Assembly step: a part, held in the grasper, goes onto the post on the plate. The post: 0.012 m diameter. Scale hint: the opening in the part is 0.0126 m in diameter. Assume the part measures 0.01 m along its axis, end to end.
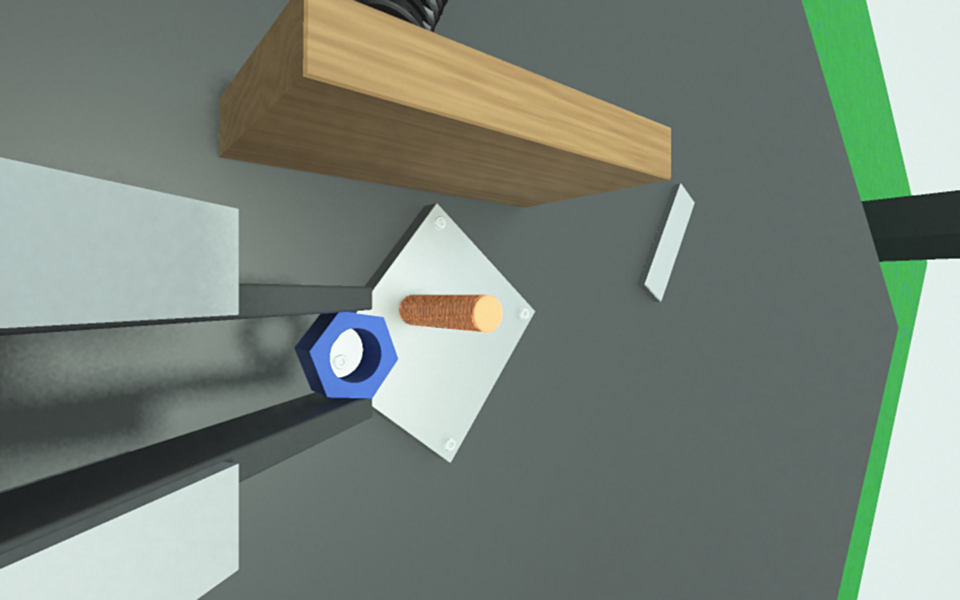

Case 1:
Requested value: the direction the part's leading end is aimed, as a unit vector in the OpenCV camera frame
[-0.62, 0.00, 0.78]
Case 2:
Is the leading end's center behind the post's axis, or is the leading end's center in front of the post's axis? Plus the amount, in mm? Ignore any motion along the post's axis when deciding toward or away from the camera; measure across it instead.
in front, 46.7 mm
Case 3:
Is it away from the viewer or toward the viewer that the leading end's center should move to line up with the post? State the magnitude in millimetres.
away, 46.7 mm
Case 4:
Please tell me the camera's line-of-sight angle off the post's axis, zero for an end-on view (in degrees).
40°
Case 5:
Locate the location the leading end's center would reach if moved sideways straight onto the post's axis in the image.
(489, 313)
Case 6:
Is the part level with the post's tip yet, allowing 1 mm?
yes
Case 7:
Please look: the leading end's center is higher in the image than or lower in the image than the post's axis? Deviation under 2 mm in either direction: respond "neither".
lower
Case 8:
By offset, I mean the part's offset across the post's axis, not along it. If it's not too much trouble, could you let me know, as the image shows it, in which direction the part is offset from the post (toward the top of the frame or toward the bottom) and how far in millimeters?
Toward the bottom of the frame, 14.6 mm
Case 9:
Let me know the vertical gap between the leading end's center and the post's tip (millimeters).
0.2 mm
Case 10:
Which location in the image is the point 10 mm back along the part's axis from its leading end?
(356, 355)
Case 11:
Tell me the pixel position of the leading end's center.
(338, 351)
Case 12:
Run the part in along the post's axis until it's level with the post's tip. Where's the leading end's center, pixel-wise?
(338, 351)
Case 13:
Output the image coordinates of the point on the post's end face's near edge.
(474, 311)
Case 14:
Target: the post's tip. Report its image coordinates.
(488, 313)
